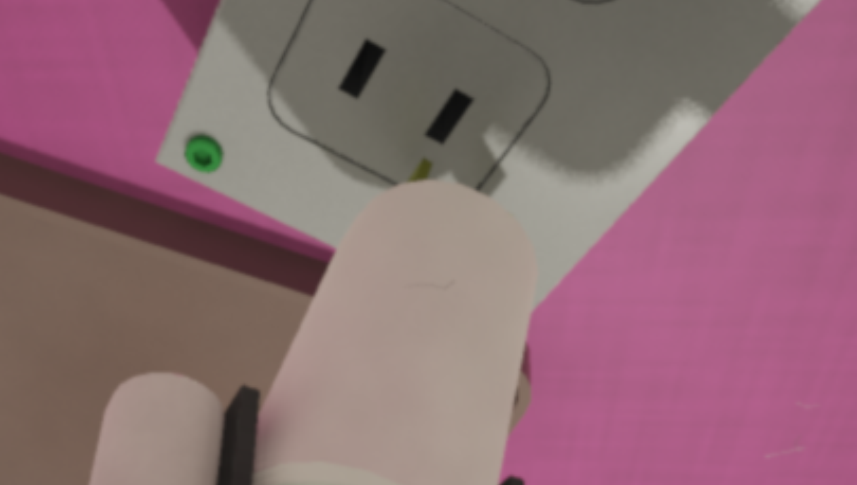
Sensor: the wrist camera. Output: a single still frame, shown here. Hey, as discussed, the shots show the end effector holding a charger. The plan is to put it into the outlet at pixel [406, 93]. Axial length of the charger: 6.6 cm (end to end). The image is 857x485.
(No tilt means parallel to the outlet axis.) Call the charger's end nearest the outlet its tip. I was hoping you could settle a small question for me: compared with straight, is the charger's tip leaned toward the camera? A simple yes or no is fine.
No
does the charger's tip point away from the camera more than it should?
yes
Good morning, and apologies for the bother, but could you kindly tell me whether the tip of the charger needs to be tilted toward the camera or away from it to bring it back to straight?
Toward
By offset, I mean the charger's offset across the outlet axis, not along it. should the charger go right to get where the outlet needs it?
no
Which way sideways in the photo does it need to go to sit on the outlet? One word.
left
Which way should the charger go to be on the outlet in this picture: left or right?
left
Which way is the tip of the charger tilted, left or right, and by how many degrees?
Right, 8.2 degrees
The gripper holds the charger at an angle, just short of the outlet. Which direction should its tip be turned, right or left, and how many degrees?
Left, 8.2 degrees
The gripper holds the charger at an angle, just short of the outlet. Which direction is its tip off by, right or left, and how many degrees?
Right, 8.2 degrees
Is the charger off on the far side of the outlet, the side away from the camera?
Yes
